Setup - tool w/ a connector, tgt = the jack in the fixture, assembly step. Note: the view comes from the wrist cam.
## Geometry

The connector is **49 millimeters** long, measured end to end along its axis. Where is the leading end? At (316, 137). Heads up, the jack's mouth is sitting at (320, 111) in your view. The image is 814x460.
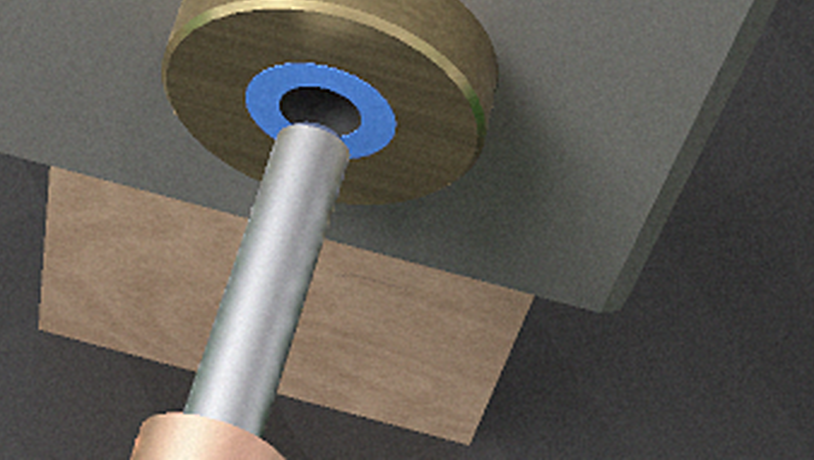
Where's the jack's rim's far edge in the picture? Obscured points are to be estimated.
(314, 134)

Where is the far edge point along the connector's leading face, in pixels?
(312, 150)

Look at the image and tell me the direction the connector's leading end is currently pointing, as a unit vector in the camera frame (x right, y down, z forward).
[0.25, -0.75, 0.61]

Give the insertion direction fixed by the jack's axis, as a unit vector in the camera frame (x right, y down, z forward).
[0.20, -0.72, 0.66]

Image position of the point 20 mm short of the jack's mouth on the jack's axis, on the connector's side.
(228, 441)

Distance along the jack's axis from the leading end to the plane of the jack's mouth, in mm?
3.3 mm

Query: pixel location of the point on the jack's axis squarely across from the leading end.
(306, 160)

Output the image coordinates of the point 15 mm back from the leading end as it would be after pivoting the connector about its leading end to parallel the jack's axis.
(246, 388)

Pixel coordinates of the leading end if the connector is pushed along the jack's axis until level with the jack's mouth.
(329, 88)

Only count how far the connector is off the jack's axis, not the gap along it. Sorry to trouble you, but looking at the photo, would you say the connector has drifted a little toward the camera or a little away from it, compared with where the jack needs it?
toward

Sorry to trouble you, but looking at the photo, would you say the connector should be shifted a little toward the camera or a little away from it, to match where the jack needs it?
away

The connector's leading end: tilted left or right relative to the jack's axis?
Right

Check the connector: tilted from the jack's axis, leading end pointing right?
Yes

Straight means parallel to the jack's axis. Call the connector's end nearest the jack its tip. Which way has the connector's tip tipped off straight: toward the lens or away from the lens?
Toward the lens, by 4°.

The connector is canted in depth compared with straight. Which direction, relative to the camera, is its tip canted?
Toward the camera

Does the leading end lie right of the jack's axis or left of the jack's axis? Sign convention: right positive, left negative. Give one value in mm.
0.2
